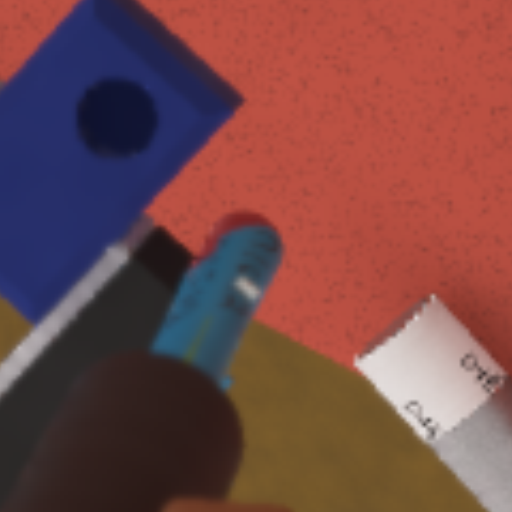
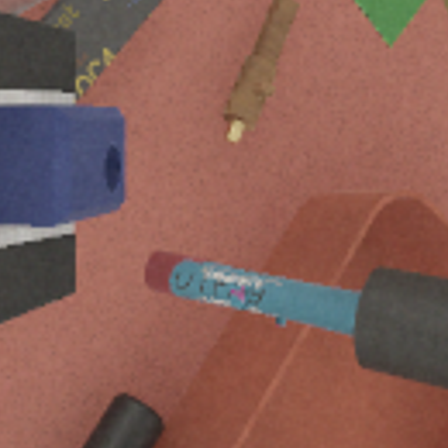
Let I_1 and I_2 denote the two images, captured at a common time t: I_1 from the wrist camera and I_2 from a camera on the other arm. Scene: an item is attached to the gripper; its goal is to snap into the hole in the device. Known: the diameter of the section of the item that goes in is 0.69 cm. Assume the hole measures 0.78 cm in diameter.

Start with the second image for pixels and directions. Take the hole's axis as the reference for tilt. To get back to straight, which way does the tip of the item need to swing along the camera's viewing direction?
Toward the camera
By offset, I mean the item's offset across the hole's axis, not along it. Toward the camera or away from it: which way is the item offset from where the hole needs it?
Away
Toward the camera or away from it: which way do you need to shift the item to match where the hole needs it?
Toward
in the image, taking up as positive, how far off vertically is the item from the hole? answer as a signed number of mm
-17 mm
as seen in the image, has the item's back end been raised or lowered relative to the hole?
it's been lowered.
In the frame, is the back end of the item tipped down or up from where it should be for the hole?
down
